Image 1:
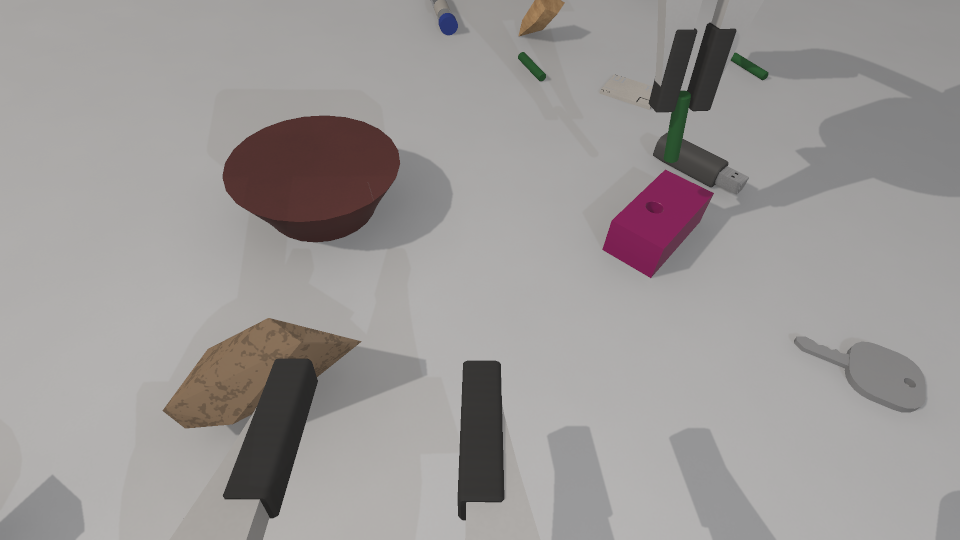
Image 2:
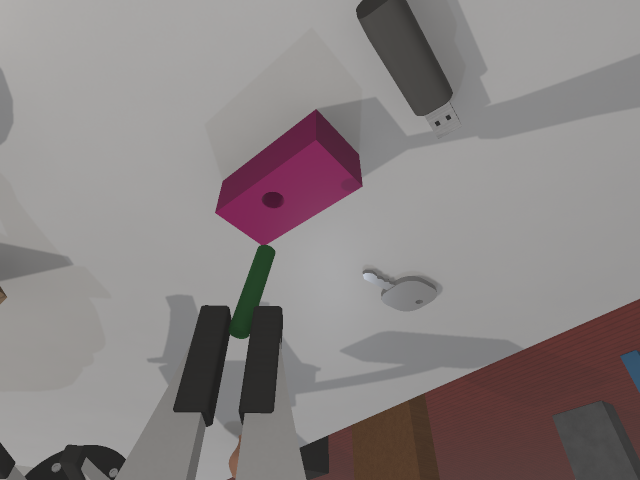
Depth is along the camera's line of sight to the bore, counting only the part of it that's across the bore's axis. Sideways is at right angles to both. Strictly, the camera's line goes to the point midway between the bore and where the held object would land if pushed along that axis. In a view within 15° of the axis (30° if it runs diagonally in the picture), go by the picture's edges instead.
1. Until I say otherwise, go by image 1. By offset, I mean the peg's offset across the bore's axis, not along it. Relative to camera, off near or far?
Far
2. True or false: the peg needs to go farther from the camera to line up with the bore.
False
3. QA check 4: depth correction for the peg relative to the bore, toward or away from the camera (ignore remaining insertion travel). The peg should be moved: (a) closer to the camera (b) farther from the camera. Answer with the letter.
a
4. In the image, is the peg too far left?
Yes
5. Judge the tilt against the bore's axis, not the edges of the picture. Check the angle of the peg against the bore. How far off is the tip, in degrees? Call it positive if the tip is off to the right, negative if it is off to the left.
+8°
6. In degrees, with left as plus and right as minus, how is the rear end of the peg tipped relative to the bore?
+8°
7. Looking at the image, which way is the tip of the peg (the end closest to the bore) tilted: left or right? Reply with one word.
right
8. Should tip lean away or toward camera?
toward
